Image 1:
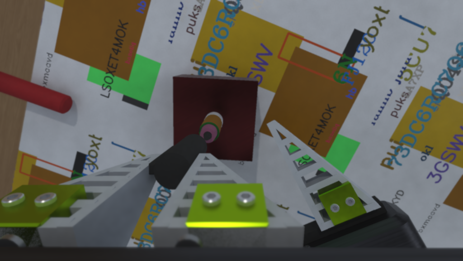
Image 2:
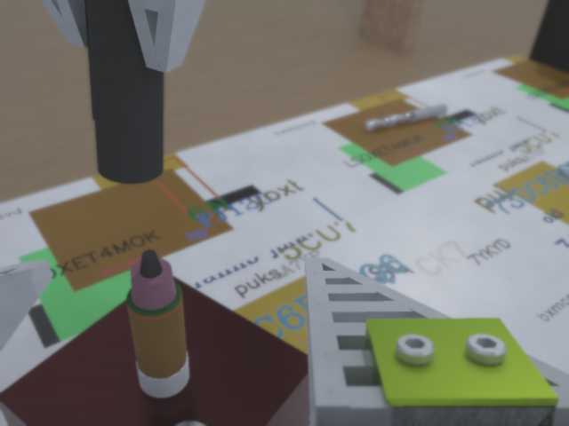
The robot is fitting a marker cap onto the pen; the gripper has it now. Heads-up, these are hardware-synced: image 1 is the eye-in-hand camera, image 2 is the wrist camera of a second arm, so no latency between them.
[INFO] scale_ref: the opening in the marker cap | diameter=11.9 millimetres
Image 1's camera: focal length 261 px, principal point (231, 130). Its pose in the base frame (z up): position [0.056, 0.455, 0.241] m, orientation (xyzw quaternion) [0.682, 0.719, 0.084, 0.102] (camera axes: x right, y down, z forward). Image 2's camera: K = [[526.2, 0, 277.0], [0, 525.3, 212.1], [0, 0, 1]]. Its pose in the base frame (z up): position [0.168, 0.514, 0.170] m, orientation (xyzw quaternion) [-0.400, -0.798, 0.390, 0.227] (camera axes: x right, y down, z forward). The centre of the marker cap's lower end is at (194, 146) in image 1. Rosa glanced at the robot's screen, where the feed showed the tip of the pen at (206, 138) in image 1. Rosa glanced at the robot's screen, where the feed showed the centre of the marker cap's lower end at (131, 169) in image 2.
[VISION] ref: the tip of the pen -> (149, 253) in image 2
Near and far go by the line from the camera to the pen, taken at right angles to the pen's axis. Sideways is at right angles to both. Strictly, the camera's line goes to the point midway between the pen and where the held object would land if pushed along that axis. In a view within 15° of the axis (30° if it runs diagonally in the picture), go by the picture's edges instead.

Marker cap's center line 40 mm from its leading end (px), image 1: (176, 166)
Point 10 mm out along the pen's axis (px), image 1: (204, 142)
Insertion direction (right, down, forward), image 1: [0.03, -0.26, 0.97]
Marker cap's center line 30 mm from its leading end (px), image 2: (127, 31)
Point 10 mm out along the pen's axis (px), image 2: (144, 221)
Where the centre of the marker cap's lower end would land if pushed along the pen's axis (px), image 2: (141, 244)
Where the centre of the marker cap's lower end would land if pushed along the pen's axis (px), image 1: (200, 135)
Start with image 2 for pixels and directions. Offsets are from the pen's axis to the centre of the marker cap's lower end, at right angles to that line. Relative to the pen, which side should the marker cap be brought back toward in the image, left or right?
Right
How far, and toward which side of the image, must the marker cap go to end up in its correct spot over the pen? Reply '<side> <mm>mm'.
right 1.6mm
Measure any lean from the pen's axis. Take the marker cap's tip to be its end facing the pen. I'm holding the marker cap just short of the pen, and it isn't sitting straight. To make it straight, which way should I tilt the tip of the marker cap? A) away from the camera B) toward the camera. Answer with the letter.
A
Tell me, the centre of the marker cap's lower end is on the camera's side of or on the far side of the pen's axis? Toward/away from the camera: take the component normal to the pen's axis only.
Far side
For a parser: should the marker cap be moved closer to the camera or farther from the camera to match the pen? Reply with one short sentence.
It should be moved closer to the camera.
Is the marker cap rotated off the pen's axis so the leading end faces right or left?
Left
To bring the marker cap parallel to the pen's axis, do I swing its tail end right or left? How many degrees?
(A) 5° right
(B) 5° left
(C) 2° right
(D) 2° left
B
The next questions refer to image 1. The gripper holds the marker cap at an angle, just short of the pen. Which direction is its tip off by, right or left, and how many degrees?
Right, 3 degrees
